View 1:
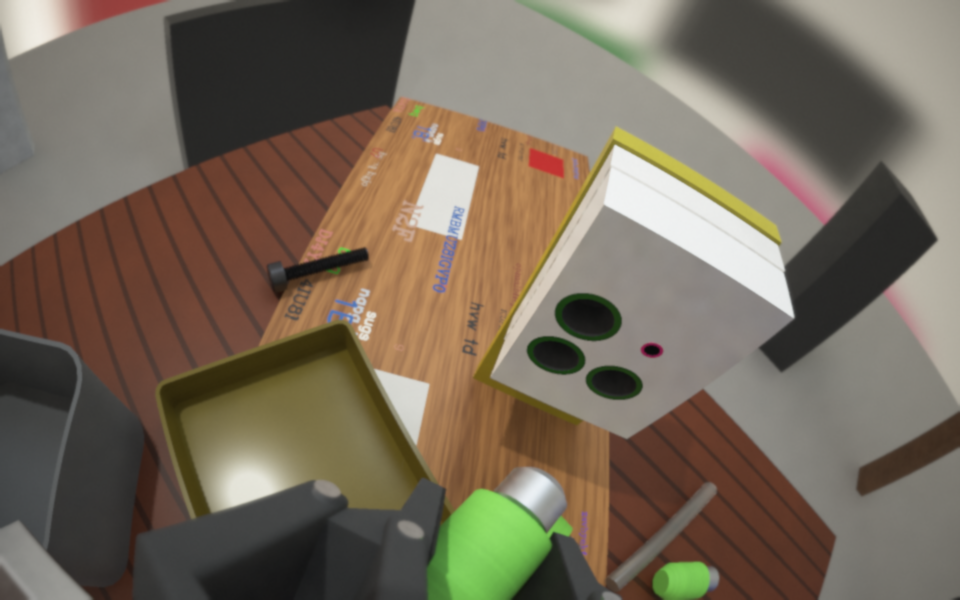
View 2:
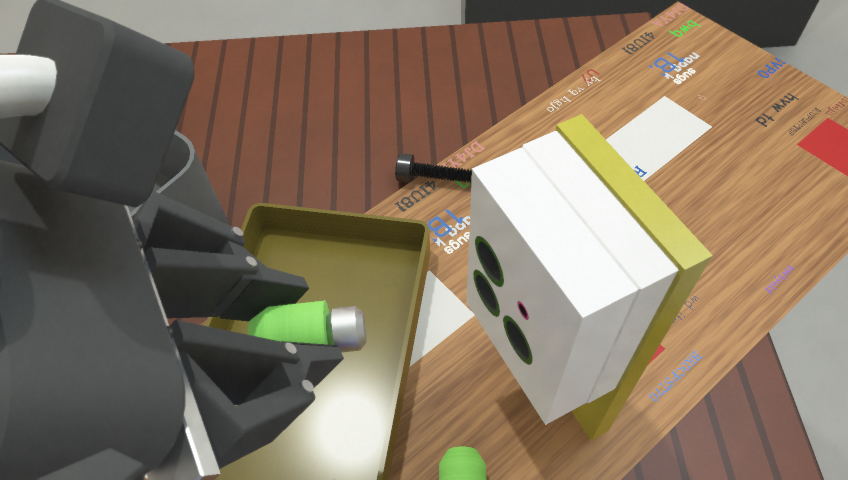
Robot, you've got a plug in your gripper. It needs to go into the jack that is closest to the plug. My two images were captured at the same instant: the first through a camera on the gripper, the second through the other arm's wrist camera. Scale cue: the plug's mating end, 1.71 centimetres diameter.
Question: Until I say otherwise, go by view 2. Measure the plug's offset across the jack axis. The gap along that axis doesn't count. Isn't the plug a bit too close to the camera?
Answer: No
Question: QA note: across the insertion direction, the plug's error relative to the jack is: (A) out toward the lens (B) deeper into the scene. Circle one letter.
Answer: B
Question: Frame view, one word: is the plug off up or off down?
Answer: down
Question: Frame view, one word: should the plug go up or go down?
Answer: up
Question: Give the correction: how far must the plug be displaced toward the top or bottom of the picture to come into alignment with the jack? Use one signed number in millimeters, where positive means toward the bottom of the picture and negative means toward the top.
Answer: -2.6 mm
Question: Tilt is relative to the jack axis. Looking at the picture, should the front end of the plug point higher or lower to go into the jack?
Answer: higher
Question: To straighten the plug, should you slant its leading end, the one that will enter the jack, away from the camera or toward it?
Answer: away
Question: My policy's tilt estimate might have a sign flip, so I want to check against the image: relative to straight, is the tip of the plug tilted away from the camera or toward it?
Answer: The tip is tilted toward the camera.
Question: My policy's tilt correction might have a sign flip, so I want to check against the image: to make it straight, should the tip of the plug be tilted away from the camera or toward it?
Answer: The tip should be tilted away from the camera.
